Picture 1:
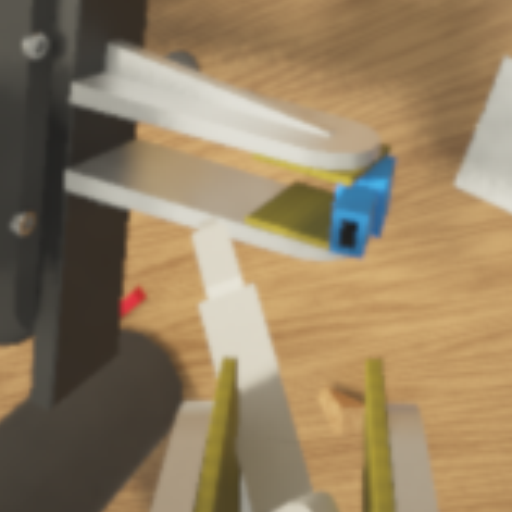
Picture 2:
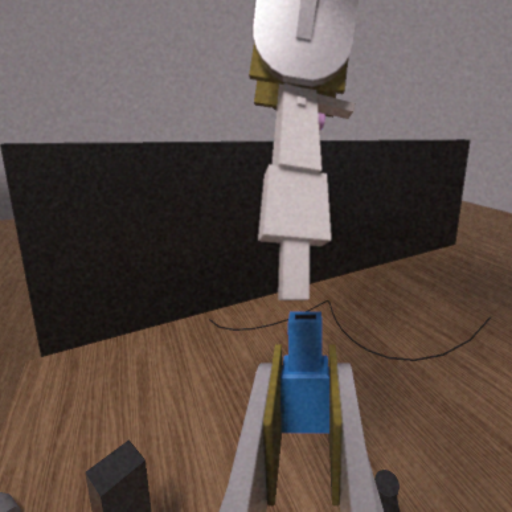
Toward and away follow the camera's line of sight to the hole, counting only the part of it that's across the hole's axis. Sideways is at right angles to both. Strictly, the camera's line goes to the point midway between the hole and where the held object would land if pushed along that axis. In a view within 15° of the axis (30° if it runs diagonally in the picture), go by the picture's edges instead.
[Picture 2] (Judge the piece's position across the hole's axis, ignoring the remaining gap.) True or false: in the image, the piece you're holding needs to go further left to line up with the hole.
False
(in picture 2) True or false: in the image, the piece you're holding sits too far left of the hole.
True
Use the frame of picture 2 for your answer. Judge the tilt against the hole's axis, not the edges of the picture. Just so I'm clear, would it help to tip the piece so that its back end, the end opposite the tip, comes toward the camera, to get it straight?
Yes
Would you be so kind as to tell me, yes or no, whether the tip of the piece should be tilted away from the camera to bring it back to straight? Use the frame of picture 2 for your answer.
Yes
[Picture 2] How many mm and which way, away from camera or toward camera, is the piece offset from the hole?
18.5 mm toward the camera.
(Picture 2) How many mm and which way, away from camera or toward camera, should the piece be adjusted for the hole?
18.5 mm away from the camera.
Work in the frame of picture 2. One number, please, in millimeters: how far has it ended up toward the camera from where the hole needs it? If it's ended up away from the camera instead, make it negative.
+18.5 mm
